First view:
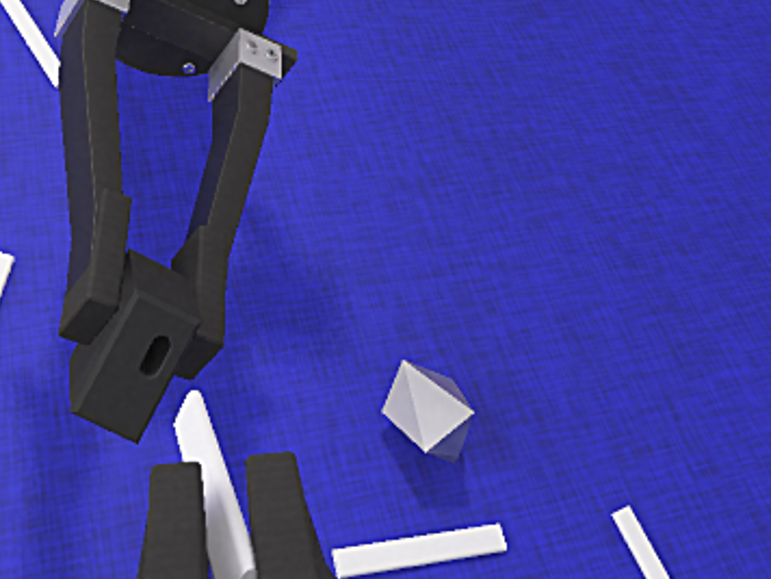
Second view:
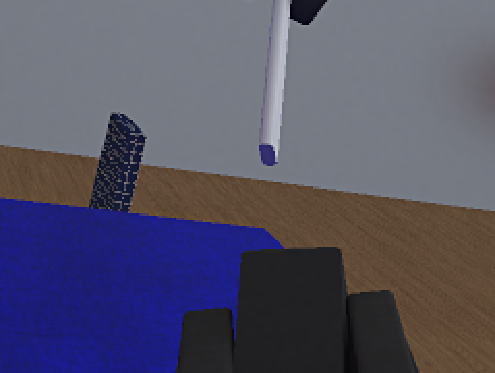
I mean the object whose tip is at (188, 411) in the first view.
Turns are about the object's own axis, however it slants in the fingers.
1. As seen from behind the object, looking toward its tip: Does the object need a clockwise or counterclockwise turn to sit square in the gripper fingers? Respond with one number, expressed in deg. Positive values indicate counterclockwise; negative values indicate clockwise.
+32

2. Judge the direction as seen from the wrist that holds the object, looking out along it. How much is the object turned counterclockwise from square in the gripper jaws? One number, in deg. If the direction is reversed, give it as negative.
-32

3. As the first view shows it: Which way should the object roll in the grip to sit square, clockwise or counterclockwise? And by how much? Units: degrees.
32° counterclockwise

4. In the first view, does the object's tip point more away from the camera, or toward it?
away

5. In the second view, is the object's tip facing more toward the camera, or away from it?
toward
